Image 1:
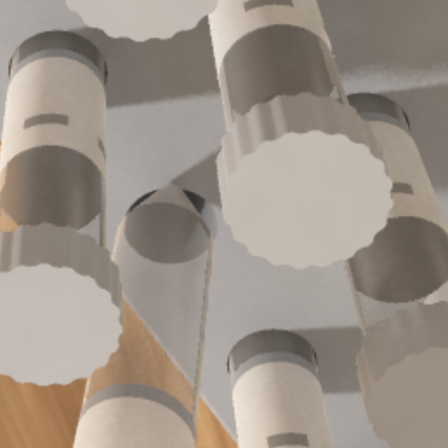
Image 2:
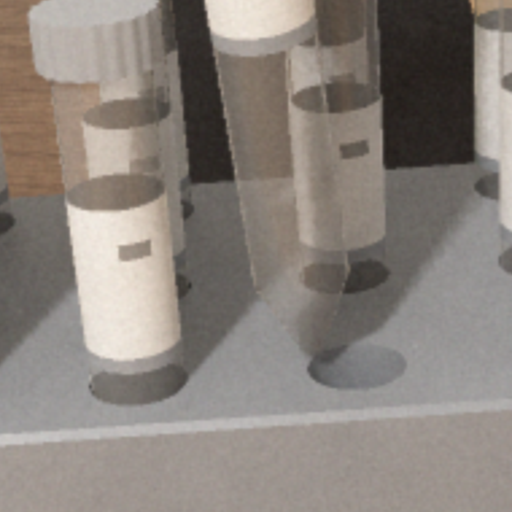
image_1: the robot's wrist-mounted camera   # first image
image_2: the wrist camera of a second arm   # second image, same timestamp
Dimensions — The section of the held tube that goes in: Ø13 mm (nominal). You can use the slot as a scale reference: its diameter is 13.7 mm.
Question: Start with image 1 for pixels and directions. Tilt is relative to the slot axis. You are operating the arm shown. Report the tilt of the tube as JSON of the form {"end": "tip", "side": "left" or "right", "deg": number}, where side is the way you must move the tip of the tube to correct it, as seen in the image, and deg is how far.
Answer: {"end": "tip", "side": "left", "deg": 7.3}
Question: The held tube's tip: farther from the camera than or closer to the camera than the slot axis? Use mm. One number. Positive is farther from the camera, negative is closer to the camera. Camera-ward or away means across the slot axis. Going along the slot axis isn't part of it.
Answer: -7.0
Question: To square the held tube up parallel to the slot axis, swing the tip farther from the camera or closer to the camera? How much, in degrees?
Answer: closer, 1.2°
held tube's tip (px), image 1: (171, 193)
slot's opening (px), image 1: (170, 226)
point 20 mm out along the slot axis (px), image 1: (177, 316)
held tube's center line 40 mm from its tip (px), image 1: (143, 387)
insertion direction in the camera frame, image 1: [0.07, -0.46, 0.89]
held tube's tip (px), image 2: (311, 347)
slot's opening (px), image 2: (356, 366)
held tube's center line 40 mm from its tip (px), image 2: (271, 82)
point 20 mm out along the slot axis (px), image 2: (350, 232)
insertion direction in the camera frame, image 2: [0.08, 0.85, 0.52]
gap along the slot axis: 1.6 mm
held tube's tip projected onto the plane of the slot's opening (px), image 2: (312, 357)
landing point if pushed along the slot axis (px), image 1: (171, 186)
